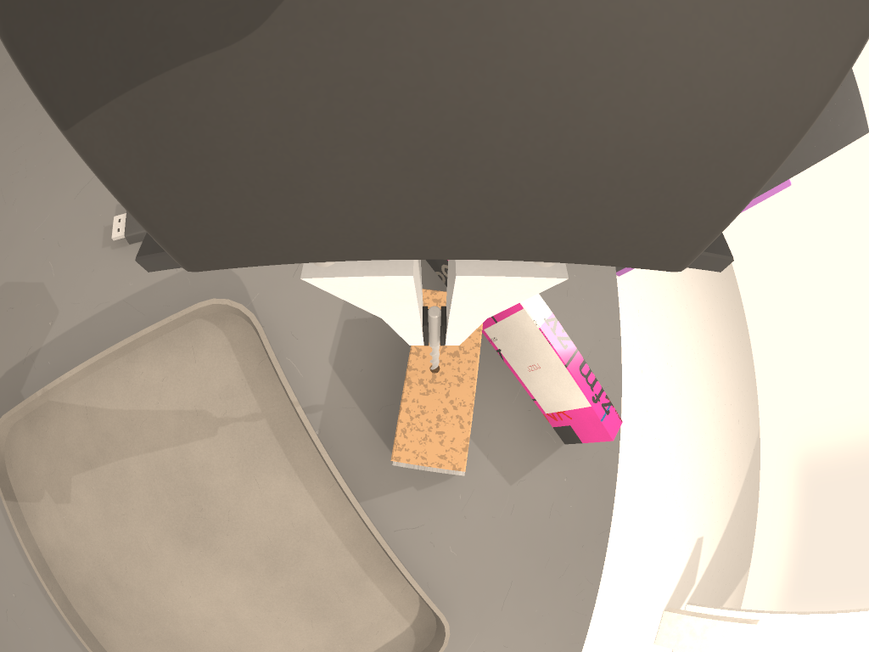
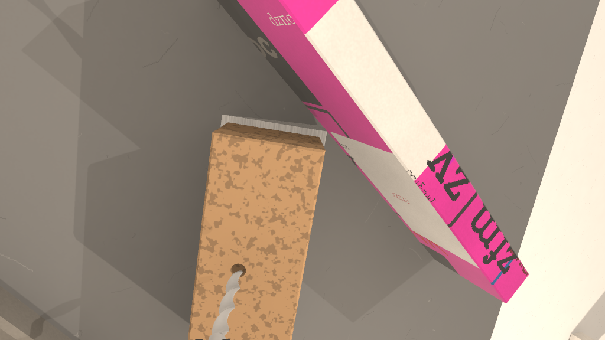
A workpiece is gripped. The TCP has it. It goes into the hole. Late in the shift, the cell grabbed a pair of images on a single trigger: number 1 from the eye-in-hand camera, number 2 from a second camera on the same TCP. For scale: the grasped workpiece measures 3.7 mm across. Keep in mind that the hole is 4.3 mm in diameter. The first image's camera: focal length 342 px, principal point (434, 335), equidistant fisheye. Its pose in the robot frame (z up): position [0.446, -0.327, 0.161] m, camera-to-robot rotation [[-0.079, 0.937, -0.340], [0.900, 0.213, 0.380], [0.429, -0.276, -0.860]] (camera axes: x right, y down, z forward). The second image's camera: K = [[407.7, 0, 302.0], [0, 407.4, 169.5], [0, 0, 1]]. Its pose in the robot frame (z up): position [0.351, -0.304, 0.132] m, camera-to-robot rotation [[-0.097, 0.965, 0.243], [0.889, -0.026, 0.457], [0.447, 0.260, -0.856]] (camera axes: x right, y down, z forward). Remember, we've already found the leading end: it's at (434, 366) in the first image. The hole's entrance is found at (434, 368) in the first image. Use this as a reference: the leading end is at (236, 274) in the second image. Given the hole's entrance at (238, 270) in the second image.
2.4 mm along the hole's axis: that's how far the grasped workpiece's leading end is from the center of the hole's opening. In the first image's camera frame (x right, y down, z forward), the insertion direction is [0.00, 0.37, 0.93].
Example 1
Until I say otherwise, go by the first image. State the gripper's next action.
It's lined up and straight, so push it straight in.
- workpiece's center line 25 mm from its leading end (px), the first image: (434, 346)
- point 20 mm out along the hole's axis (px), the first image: (434, 353)
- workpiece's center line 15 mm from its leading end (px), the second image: (228, 302)
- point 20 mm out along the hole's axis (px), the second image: (227, 308)
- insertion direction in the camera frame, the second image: [-0.02, -0.21, 0.98]
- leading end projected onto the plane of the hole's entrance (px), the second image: (237, 270)
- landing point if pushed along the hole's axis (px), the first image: (434, 368)
